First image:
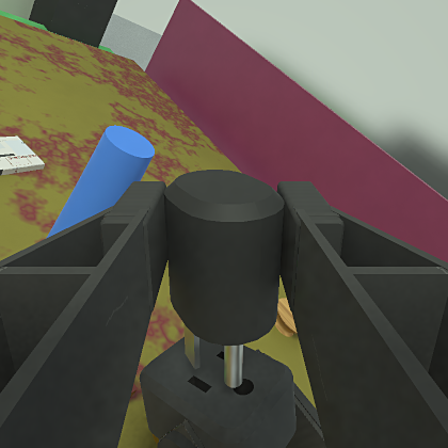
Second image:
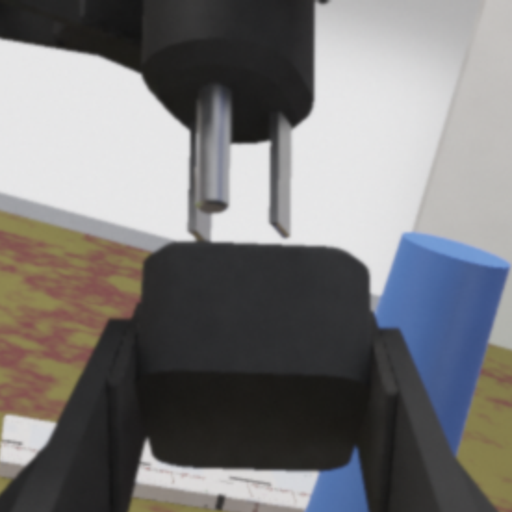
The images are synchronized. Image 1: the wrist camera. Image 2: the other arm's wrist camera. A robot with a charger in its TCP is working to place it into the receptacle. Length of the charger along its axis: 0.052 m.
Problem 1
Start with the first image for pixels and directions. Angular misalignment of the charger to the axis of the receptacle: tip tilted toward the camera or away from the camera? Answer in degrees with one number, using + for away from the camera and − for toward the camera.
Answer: 7

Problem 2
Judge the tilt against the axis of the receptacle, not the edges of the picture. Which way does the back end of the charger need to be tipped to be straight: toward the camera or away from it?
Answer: The back end needs to be tipped away from the camera.

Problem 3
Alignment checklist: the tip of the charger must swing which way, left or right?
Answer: right

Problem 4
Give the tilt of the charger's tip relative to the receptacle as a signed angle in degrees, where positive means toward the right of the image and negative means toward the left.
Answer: -5°

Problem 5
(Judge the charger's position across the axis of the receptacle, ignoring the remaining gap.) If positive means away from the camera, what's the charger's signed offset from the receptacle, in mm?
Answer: -5 mm

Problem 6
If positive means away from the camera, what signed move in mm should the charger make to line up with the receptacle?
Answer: +5 mm

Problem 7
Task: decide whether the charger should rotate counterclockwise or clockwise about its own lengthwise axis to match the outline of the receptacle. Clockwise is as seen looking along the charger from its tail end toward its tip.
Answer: counterclockwise

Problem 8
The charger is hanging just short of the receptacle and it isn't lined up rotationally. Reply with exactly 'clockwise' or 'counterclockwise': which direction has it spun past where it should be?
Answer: clockwise

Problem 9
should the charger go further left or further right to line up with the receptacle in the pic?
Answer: further right

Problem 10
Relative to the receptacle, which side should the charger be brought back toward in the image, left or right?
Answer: Right
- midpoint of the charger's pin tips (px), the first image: [221, 365]
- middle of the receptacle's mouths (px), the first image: [227, 377]
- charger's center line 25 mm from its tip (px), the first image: [221, 286]
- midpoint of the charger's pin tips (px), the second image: [227, 224]
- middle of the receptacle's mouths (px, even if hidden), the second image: [253, 286]
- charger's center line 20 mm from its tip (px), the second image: [229, 95]
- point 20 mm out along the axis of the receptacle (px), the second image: [257, 165]
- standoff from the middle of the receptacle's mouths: 8 mm
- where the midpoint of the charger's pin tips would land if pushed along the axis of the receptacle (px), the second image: [224, 276]
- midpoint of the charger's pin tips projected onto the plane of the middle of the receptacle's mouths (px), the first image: [224, 391]
